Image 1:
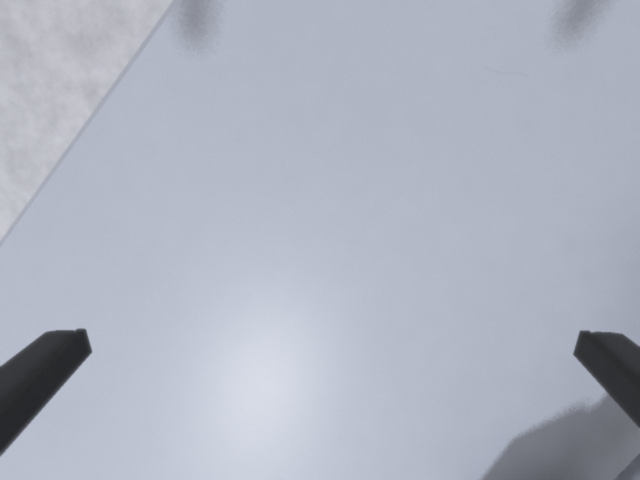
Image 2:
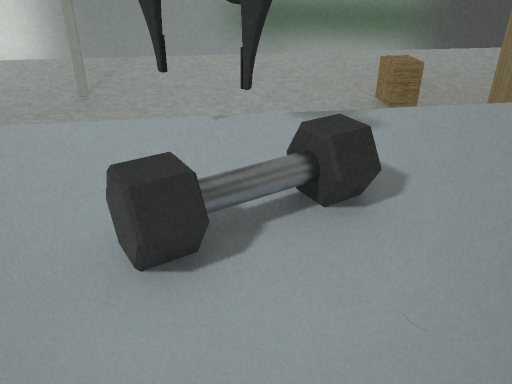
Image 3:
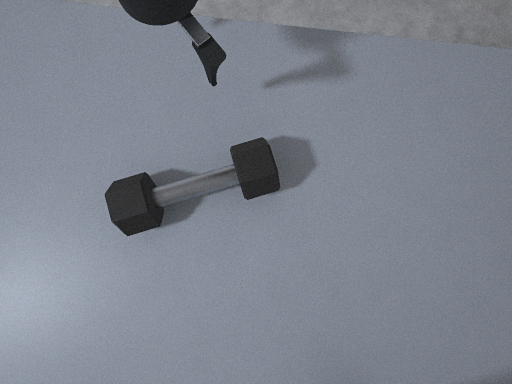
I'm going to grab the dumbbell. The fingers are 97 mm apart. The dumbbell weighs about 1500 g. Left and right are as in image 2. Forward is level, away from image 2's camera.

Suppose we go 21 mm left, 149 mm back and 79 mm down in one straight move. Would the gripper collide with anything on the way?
Yes.
